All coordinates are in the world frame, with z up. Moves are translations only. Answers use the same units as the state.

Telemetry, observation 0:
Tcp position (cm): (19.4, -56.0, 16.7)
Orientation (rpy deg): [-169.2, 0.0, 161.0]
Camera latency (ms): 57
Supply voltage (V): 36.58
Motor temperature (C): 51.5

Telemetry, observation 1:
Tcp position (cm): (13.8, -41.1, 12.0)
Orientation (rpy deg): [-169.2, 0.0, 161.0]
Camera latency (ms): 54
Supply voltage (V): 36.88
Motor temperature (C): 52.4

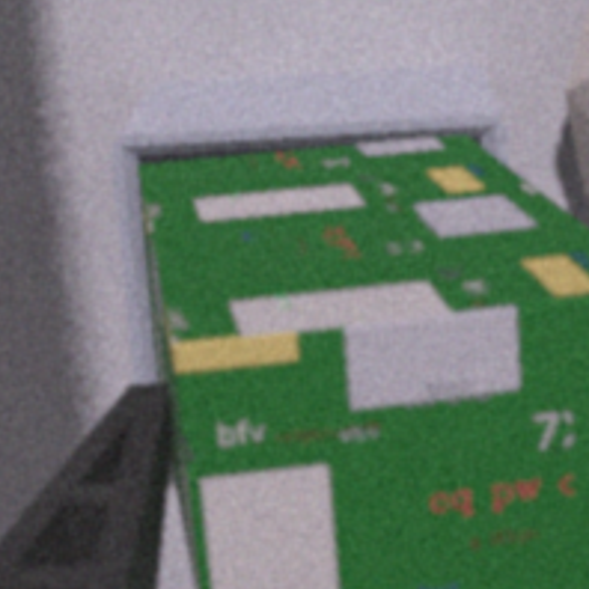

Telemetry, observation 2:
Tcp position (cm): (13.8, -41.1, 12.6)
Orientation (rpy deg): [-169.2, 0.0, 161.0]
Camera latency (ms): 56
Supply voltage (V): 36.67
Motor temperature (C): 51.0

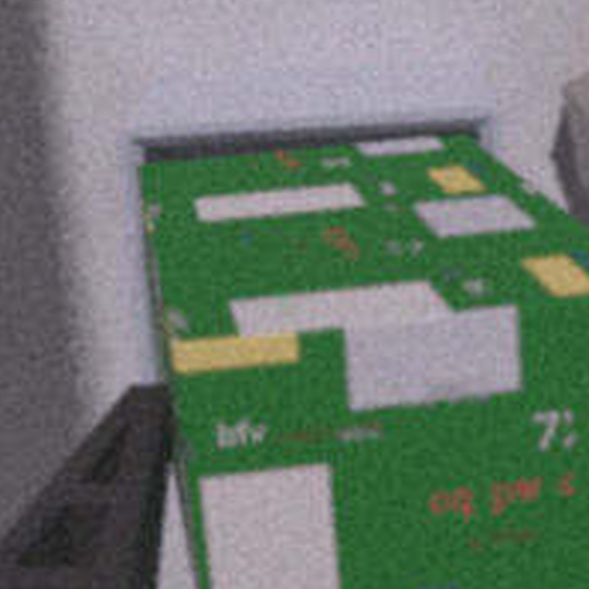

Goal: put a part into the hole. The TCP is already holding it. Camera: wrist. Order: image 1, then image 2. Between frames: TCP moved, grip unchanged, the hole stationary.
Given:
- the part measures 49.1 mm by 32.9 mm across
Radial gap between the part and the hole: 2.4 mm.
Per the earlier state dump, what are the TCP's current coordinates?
(13.8, -41.1, 12.6)

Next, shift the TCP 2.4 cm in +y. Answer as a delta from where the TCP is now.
(0.0, 2.4, 0.0)

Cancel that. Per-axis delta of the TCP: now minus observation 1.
(0.0, 0.0, 0.6)
